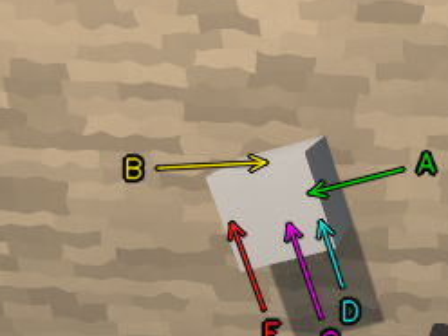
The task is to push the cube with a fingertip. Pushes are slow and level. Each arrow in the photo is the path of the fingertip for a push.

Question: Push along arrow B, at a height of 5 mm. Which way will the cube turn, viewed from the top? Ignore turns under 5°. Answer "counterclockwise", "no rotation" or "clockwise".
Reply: clockwise
